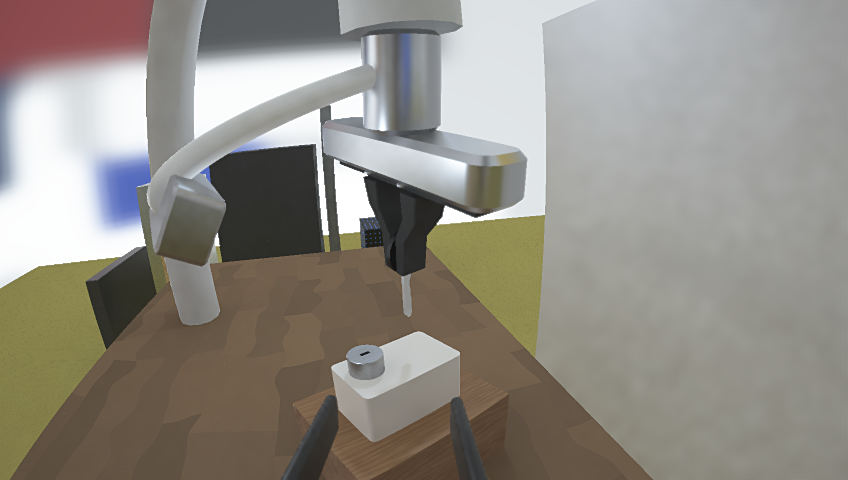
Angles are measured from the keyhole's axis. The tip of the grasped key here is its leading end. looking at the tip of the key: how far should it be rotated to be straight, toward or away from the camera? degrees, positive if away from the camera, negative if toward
-5°
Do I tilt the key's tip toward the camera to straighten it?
Yes.
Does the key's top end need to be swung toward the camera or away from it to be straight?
The top end needs to be swung away from the camera.
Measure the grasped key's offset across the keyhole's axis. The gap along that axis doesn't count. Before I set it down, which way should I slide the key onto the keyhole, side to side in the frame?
Left
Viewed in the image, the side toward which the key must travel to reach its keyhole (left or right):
Left
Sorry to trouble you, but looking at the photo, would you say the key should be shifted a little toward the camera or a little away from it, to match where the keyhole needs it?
toward
